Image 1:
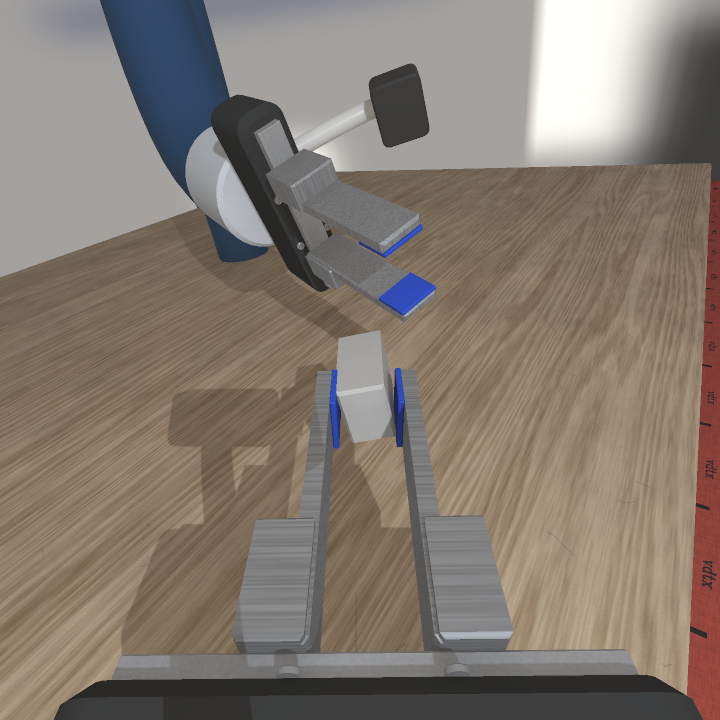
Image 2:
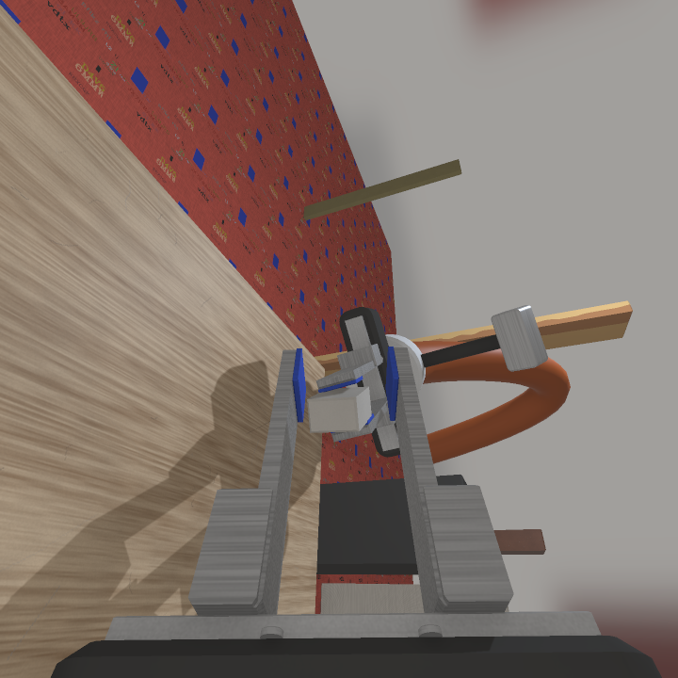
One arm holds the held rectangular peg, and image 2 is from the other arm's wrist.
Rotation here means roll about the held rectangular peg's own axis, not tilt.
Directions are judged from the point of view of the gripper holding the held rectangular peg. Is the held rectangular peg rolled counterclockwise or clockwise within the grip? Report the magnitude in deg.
11° counterclockwise

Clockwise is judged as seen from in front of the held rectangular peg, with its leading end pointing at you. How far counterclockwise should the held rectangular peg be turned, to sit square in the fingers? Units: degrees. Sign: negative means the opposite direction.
11
